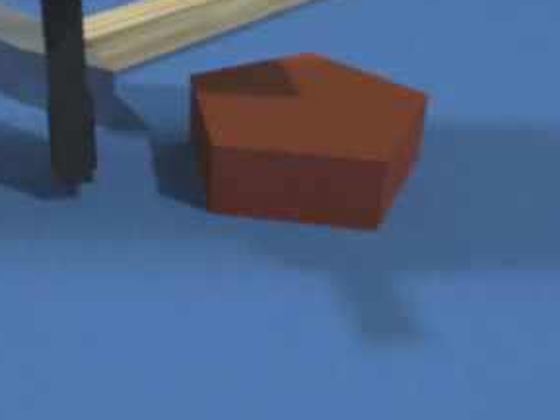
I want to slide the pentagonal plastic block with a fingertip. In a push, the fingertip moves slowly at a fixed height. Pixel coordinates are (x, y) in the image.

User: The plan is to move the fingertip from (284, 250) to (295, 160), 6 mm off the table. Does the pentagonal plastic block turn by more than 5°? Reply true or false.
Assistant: false
